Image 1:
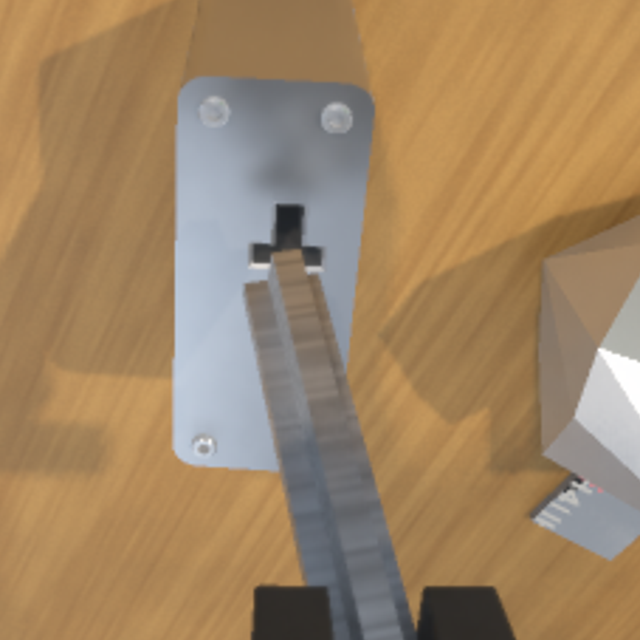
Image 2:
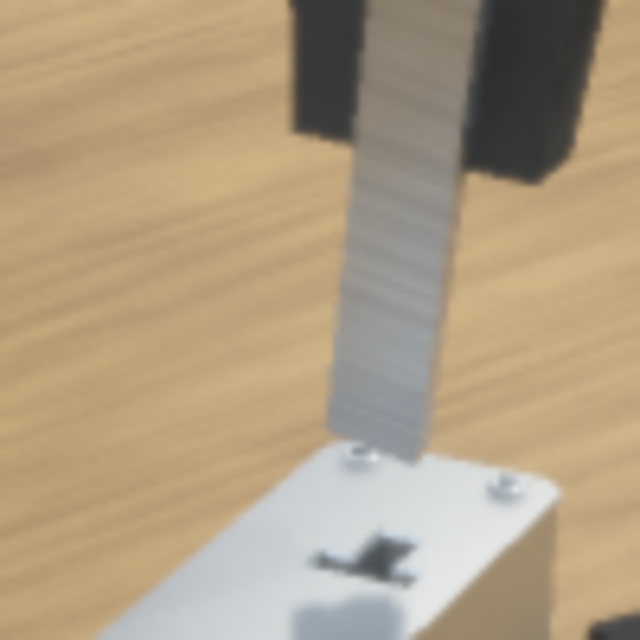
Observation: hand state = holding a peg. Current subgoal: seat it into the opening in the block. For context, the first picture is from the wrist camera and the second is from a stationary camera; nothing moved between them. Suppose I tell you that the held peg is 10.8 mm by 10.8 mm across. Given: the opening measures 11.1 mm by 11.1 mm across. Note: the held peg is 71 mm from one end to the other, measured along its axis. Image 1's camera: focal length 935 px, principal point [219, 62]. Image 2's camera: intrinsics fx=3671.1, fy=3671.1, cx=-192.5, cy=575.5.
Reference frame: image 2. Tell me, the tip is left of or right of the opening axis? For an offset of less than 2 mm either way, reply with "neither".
neither
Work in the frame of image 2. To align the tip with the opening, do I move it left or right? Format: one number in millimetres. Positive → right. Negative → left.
-0.7
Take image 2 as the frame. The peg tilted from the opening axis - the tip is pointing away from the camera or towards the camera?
away
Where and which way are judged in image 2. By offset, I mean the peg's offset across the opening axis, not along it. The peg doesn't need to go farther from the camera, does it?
No, it doesn't.
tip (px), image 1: [282, 270]
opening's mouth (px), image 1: [288, 237]
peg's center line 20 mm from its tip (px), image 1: [317, 411]
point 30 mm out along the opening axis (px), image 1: [290, 374]
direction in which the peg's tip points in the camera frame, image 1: [-0.17, -0.74, 0.65]
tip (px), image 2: [391, 414]
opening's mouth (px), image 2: [379, 554]
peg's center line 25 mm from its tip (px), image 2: [410, 262]
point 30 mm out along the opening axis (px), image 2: [388, 299]
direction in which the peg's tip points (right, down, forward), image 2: [0.05, 0.59, 0.80]
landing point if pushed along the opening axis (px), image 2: [387, 536]
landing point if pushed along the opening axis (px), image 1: [282, 212]
